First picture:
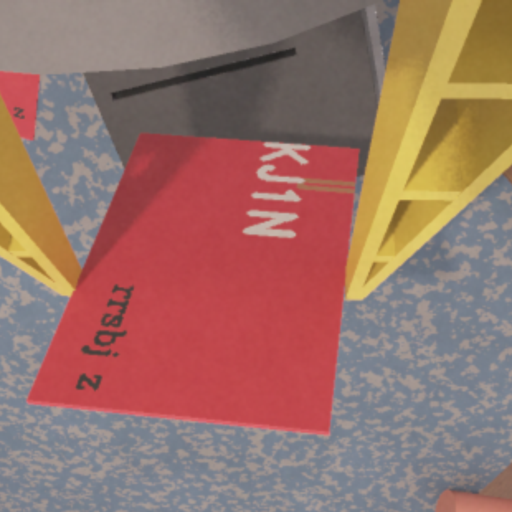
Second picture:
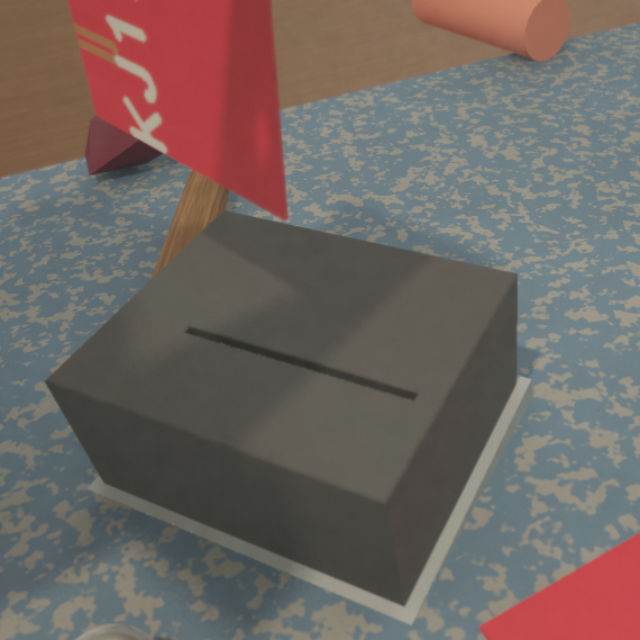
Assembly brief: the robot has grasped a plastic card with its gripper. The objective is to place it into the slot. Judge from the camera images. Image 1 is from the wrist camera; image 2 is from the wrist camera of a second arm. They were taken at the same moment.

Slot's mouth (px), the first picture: (201, 75)
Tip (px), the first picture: (248, 141)
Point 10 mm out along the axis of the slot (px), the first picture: (196, 90)
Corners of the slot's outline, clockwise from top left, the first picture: (111, 93), (293, 48), (295, 55), (114, 100)
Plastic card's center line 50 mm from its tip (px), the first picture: (212, 279)
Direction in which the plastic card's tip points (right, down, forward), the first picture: [0.13, -0.77, 0.63]
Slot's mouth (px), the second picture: (293, 360)
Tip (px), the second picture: (183, 163)
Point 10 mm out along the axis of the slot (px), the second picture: (284, 323)
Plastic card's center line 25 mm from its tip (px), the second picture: (158, 21)
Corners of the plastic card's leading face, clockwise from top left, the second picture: (100, 118), (104, 117), (282, 216), (278, 218)
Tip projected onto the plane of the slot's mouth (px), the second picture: (237, 330)
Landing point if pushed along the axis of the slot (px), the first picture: (260, 73)
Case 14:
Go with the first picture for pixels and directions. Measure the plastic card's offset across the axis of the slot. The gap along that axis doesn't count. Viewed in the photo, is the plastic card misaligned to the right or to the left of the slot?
Right
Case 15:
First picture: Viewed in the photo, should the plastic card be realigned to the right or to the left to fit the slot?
Left
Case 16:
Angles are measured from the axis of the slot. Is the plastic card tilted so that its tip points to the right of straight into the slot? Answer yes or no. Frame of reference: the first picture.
yes
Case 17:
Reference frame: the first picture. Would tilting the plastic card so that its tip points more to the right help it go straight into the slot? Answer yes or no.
no
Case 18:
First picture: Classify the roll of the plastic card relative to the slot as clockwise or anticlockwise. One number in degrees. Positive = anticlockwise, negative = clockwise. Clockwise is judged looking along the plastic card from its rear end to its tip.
-15
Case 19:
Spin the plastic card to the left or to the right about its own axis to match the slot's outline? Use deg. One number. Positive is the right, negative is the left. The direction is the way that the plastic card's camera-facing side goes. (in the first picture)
-15
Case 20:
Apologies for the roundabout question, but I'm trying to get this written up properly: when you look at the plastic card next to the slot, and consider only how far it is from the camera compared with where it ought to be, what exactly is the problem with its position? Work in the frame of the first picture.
It's too close to the camera
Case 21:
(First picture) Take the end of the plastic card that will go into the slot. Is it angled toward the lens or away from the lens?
Toward the lens
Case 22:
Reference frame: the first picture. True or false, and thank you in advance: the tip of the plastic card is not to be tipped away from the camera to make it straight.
False
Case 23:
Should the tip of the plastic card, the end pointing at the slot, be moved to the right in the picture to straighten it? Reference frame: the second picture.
Yes
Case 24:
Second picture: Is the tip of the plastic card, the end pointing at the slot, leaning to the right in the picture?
No
